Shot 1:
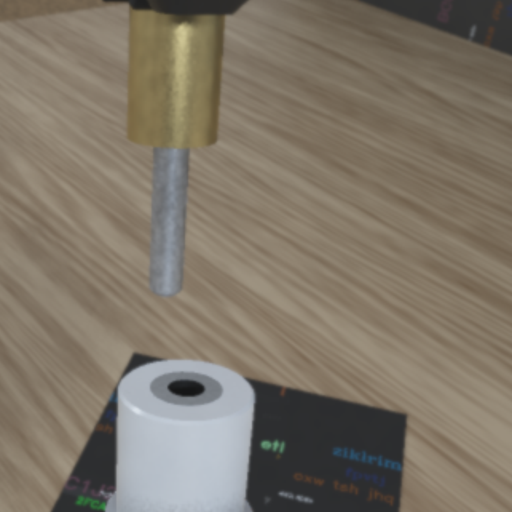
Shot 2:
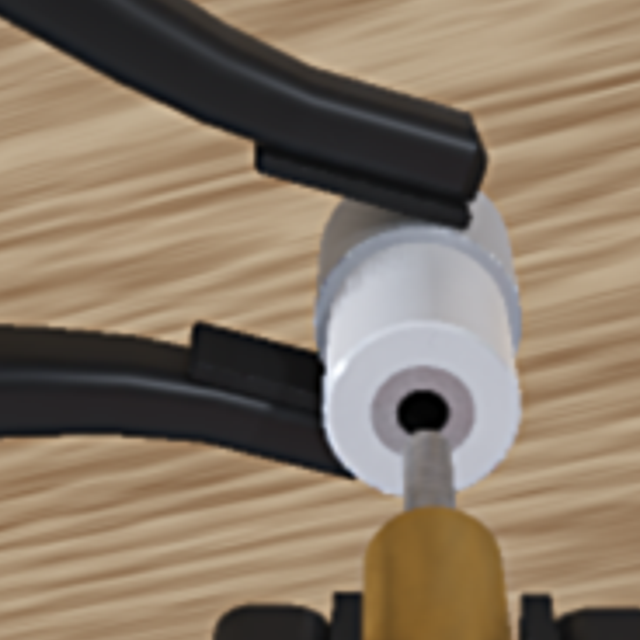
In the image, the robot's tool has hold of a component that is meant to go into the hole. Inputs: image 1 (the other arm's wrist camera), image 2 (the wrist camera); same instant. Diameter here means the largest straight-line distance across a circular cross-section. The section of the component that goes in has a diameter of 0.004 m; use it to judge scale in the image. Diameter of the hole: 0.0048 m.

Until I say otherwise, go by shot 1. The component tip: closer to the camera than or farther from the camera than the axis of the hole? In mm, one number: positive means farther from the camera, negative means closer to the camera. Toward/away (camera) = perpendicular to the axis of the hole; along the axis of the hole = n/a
-1.2
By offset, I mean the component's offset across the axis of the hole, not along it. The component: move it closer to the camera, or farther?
Farther
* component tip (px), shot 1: x=165, y=292
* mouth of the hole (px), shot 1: x=186, y=388
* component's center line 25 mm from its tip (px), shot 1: x=174, y=71
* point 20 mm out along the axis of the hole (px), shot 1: x=194, y=235
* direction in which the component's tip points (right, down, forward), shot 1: [-0.03, 0.90, 0.43]
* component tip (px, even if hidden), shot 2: x=426, y=449
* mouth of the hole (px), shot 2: x=422, y=413
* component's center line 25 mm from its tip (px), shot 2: x=435, y=621
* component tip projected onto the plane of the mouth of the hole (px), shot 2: x=423, y=378
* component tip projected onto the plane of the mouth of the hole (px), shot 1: x=161, y=391
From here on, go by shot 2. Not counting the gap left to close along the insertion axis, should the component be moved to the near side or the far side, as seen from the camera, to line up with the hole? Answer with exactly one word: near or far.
far
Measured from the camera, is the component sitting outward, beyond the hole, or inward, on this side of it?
Inward
